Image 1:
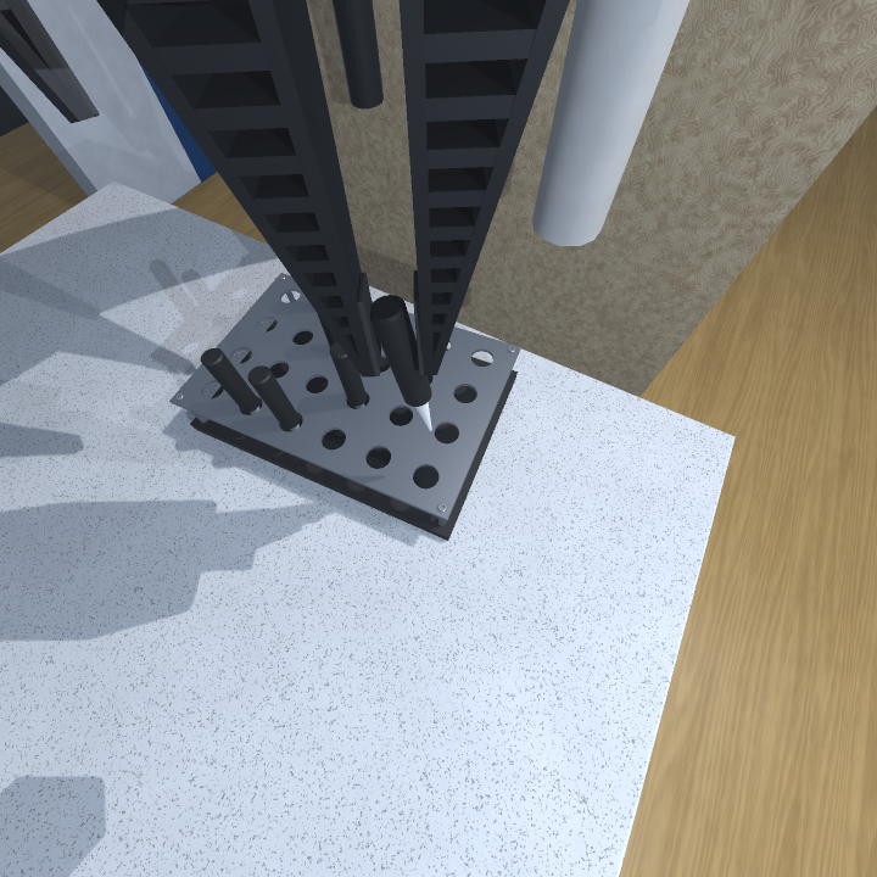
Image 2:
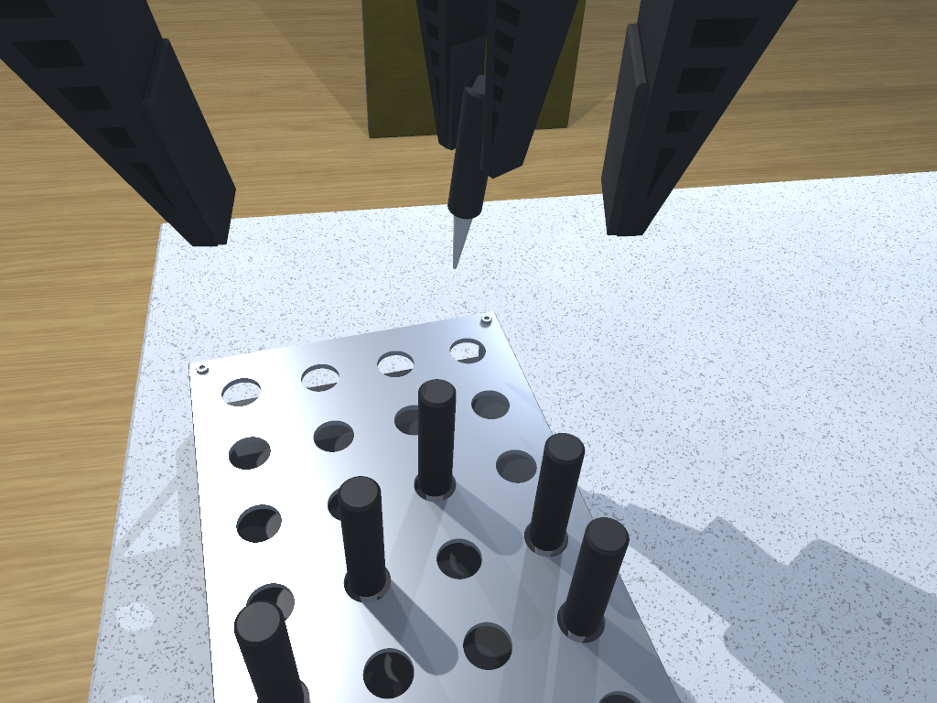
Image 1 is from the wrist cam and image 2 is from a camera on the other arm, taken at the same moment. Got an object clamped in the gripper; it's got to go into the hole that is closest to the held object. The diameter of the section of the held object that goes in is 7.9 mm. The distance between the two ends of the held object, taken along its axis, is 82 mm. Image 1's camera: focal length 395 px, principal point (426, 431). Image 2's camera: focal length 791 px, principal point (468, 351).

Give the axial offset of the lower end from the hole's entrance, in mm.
47 mm

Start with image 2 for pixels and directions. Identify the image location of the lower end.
(454, 267)

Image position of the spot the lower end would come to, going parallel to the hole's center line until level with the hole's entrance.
(451, 352)

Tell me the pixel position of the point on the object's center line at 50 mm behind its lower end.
(471, 166)

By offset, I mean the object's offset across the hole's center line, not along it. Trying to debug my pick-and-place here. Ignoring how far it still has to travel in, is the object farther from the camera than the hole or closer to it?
Closer

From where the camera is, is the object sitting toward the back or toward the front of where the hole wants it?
front

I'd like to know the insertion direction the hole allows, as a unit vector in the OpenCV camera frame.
[-0.04, 0.71, 0.71]

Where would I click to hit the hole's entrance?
(467, 350)

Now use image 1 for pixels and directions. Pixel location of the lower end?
(430, 429)

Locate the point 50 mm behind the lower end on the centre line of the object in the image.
(408, 368)

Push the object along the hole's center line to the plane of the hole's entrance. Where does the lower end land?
(432, 466)

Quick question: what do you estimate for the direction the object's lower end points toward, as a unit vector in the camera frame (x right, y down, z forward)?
[0.18, 0.48, 0.86]

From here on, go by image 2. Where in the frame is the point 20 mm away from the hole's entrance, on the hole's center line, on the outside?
(469, 316)

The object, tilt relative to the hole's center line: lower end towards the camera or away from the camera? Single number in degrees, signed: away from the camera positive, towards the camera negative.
7

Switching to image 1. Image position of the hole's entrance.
(425, 476)

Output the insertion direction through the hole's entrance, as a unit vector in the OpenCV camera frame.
[0.03, 0.47, 0.88]

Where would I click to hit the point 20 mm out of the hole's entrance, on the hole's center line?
(424, 462)

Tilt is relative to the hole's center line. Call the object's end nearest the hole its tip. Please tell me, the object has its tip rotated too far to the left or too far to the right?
Too far to the right.

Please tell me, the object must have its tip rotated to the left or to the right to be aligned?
To the left.
